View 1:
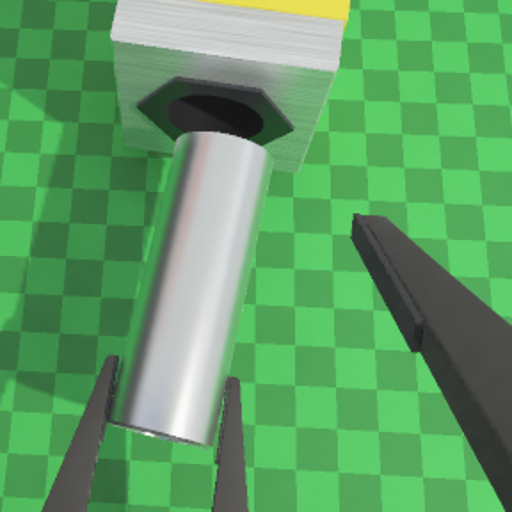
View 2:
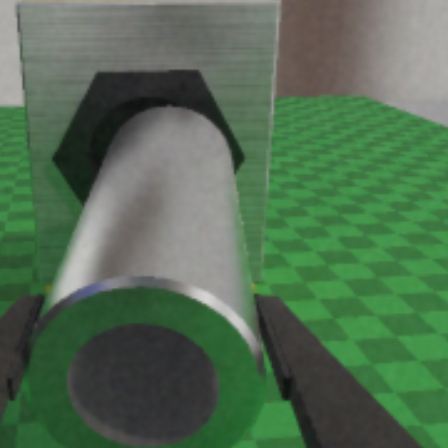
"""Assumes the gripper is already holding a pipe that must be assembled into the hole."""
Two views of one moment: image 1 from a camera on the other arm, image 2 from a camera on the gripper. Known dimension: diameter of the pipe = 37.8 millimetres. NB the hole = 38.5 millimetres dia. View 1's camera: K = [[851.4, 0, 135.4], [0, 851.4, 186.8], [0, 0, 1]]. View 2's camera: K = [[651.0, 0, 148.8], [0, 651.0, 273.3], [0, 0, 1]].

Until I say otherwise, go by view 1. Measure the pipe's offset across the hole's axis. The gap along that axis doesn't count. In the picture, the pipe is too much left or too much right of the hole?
Too much right
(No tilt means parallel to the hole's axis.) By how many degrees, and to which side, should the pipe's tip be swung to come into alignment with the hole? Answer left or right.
4 degrees, left
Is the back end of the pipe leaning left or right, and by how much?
Left, 4°
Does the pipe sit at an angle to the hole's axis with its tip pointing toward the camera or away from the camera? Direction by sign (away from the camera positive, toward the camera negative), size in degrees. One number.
-3
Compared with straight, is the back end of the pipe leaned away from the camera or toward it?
Away from the camera
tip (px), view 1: x=224, y=152
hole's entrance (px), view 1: x=214, y=119
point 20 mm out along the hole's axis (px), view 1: x=206, y=166
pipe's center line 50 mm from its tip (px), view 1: x=195, y=277
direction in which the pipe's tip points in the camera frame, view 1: [0.24, -0.92, 0.29]
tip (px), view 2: x=168, y=169
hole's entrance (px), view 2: x=148, y=158
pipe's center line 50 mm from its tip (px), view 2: x=160, y=237
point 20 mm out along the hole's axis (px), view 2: x=148, y=175
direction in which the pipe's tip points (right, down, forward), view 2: [0.06, -0.45, 0.89]
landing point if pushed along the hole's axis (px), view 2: x=167, y=158
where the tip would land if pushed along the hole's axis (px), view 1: x=229, y=121
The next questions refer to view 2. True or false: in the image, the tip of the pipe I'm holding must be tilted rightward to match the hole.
False
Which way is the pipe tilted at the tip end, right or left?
Right
